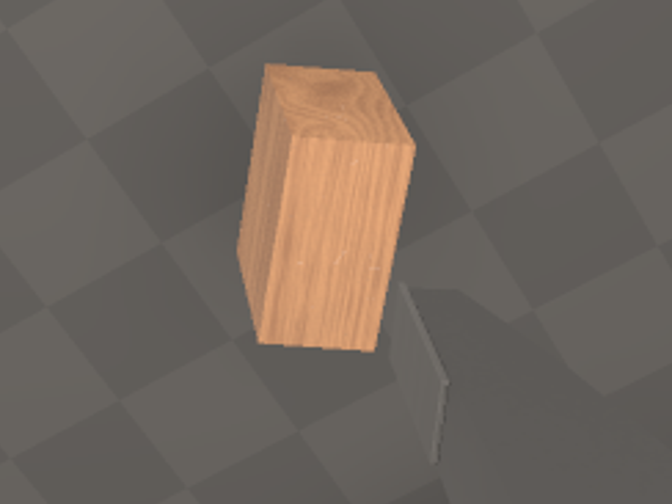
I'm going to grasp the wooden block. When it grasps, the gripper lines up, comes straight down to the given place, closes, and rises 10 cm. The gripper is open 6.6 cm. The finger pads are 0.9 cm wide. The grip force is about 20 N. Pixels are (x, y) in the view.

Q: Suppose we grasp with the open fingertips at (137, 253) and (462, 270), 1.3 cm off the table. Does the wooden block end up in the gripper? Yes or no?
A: Yes
